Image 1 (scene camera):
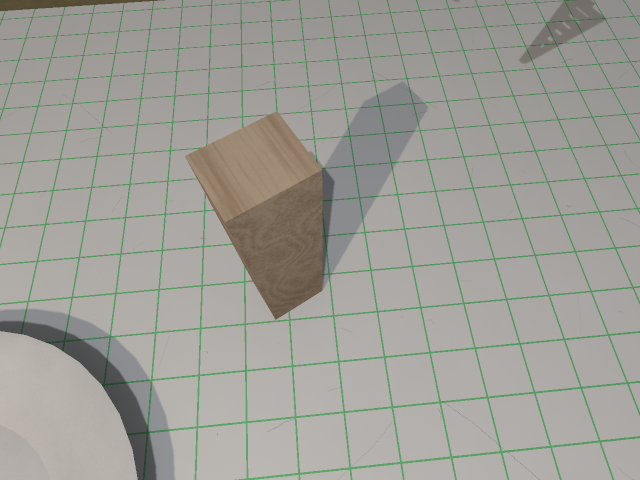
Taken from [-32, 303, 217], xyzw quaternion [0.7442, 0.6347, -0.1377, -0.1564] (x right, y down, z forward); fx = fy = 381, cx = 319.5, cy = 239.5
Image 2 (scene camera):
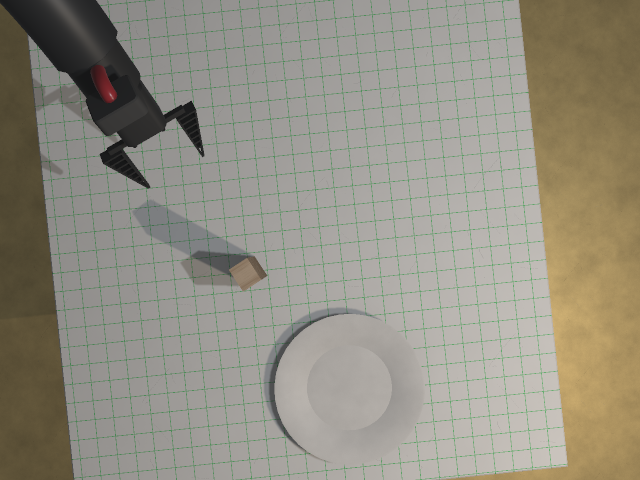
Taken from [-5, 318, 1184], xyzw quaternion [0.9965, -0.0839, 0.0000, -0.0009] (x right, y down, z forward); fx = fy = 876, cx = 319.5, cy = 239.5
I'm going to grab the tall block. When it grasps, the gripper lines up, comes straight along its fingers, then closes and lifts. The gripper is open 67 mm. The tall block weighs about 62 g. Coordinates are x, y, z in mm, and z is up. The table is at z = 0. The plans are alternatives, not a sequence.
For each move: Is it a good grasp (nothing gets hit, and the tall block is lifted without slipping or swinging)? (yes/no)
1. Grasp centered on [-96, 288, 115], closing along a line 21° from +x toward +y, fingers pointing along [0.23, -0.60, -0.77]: yes
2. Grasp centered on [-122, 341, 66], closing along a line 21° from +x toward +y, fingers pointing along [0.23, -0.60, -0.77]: no
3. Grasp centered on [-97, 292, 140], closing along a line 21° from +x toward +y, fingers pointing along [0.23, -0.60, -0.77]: no
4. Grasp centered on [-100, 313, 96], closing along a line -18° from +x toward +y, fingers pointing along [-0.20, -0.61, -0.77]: no
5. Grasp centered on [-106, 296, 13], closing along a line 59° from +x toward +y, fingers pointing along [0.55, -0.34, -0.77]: yes
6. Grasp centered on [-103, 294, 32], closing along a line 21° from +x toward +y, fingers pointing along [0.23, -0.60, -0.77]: yes
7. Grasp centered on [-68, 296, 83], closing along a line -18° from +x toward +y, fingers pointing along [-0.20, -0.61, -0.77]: no
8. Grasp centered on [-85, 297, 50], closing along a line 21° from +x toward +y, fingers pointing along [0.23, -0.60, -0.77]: yes
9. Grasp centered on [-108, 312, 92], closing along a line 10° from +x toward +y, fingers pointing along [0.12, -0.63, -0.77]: no
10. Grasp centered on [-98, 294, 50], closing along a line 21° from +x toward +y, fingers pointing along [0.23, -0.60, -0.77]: yes
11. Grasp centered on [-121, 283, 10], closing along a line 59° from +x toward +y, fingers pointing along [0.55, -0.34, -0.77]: no
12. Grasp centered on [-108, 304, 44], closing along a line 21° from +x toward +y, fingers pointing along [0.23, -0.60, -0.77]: yes
